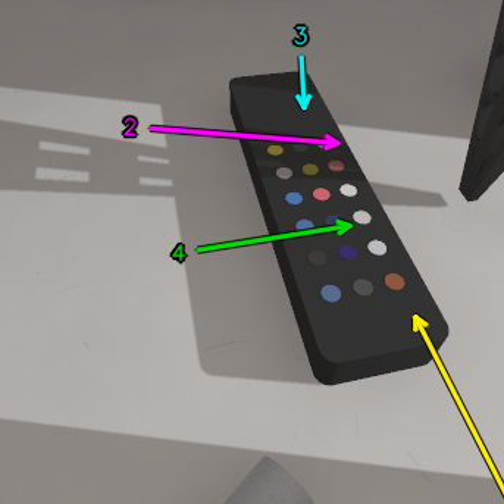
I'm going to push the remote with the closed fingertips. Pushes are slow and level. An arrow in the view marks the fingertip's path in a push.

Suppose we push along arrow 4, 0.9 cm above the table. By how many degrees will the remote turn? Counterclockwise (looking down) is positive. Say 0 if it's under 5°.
21
